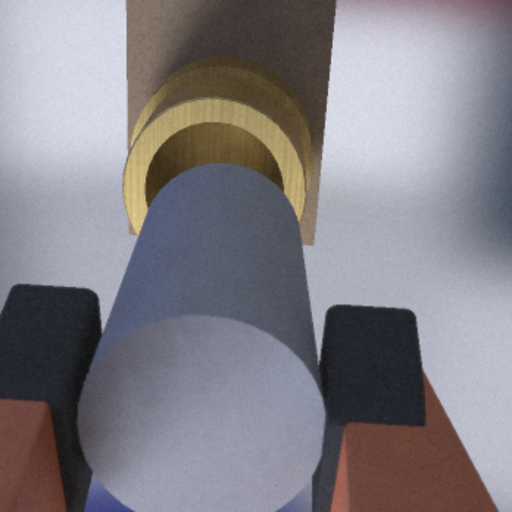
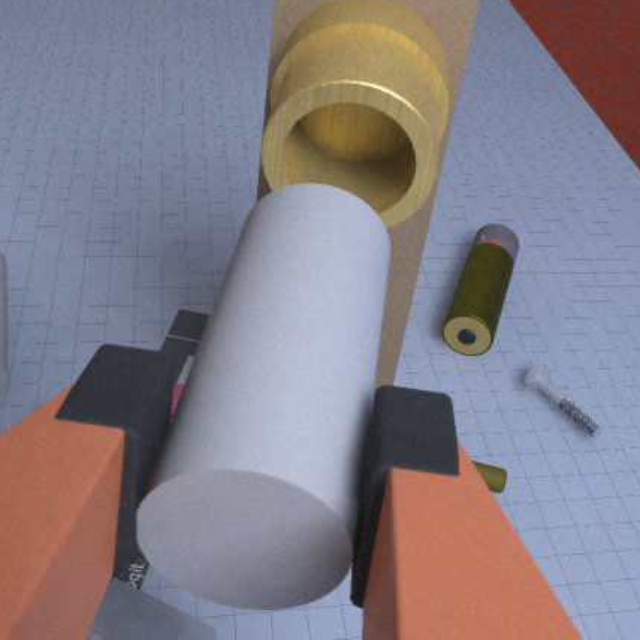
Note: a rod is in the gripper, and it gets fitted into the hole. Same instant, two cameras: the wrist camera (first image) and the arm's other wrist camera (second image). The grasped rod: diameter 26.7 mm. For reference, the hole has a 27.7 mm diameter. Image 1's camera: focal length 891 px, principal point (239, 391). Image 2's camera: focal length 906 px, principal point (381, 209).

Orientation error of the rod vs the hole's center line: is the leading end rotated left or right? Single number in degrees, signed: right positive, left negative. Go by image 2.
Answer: 1

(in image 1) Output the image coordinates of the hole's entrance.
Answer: (214, 193)

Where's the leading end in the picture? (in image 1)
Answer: (221, 242)

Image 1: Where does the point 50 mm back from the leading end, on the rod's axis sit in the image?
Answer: (207, 378)

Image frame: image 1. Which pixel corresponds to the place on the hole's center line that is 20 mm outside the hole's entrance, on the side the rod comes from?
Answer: (207, 223)

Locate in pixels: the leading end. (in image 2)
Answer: (316, 247)

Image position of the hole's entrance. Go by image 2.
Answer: (349, 162)

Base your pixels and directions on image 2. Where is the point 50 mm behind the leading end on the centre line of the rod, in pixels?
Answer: (262, 467)

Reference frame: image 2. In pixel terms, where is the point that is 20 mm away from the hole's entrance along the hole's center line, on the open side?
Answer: (339, 216)

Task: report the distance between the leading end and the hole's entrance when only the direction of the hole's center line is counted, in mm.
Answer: 30 mm

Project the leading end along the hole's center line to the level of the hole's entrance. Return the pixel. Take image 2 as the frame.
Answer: (333, 161)

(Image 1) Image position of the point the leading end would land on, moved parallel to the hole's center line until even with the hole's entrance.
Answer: (230, 193)

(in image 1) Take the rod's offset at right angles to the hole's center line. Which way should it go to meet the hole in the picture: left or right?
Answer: Left

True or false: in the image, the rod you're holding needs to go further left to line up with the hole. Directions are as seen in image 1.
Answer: True

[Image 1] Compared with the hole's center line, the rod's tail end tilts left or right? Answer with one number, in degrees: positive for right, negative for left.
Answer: 1
